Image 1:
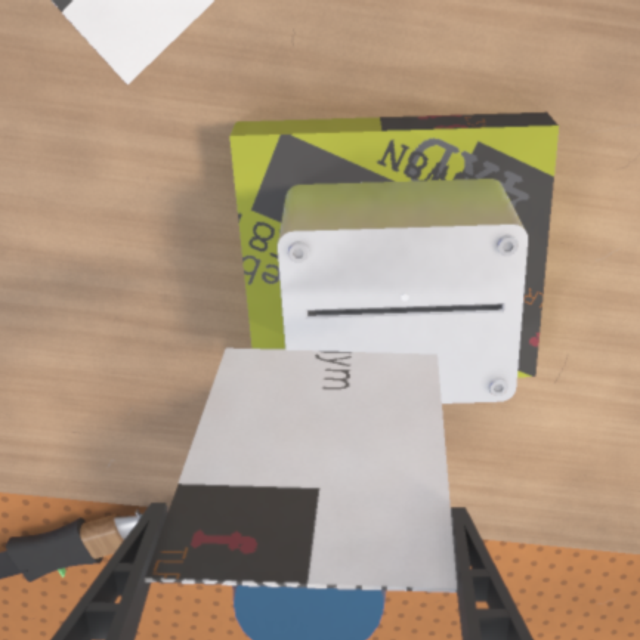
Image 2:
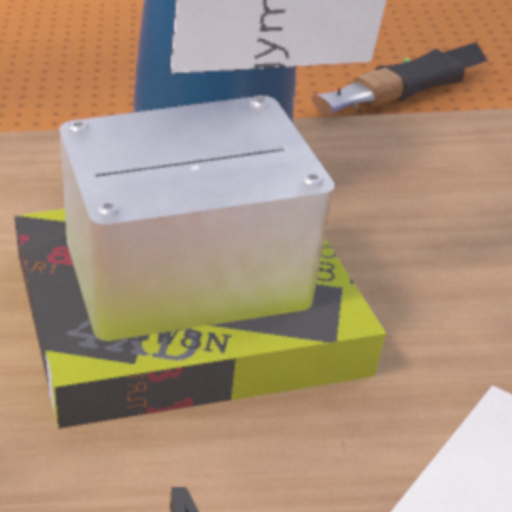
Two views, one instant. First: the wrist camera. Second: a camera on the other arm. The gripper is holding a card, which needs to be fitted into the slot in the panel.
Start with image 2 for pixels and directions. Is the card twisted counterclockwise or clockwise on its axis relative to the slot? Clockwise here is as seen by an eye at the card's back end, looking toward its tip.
Clockwise

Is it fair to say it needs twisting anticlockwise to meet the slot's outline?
Yes

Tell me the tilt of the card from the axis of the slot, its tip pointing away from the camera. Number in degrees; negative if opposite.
-1

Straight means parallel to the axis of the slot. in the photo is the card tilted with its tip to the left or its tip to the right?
left

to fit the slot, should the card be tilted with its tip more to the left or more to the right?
right

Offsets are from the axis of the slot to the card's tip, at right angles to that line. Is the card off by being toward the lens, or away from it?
Away from the lens, 5.8 mm.

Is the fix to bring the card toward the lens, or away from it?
Toward the lens, 5.8 mm.
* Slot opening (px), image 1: [404, 311]
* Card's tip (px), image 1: [331, 352]
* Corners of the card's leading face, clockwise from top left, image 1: [231, 348], [432, 353], [431, 356], [231, 351]
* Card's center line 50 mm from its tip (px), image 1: [316, 465]
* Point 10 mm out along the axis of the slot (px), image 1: [407, 326]
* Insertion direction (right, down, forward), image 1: [-0.02, -0.54, 0.84]
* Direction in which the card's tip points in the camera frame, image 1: [0.03, -0.54, 0.84]
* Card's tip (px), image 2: [271, 66]
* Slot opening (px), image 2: [191, 161]
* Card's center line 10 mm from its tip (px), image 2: [278, 28]
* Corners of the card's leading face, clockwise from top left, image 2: [176, 71], [364, 60], [365, 62], [176, 72]
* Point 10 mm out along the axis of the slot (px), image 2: [192, 128]
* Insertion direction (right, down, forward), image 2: [0.04, 0.69, 0.72]
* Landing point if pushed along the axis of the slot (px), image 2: [261, 153]
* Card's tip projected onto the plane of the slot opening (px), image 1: [332, 309]
